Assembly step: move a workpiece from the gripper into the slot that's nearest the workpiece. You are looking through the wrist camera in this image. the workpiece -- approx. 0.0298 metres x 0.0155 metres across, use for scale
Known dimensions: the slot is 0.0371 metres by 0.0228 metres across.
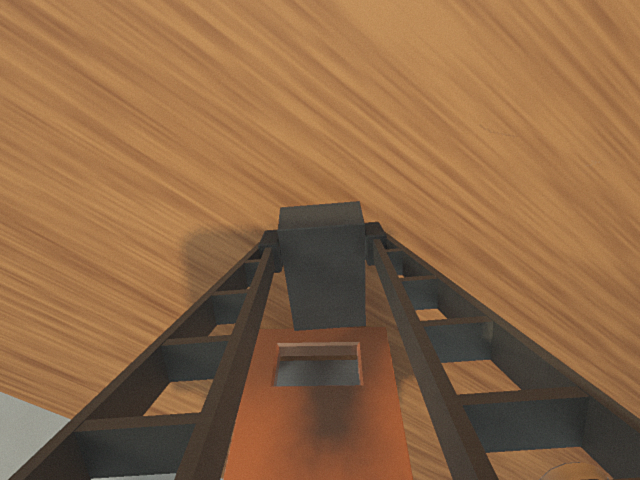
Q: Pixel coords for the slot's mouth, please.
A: (317, 363)
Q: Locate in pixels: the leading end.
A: (329, 315)
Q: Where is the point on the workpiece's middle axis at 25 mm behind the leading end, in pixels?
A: (325, 271)
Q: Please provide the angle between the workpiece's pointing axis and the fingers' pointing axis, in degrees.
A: 72
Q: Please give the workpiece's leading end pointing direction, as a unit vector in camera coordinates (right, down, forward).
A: [0.08, 0.81, 0.59]
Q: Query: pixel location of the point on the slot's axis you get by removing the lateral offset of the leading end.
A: (315, 325)
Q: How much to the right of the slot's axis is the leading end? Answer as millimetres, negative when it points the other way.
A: 6.2
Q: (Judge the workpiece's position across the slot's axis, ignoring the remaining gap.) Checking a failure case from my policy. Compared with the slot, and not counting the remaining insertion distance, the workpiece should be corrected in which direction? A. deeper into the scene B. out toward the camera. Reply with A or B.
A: B
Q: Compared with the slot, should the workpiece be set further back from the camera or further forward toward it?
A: Further forward
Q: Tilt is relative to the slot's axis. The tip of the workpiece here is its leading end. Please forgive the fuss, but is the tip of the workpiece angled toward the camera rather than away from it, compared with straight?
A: No
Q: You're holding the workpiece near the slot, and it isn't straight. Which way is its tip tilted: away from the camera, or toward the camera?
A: away
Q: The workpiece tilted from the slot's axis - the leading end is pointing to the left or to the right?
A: right
